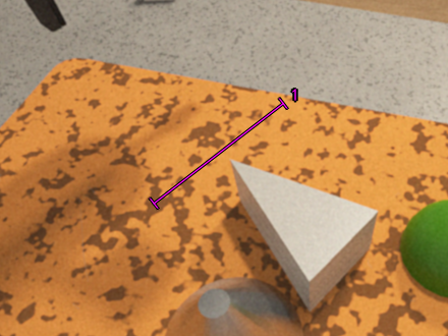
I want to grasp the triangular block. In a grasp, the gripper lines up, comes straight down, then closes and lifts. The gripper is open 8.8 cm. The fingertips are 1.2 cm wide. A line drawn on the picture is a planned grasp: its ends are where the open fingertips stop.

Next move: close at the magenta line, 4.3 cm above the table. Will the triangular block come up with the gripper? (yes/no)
no
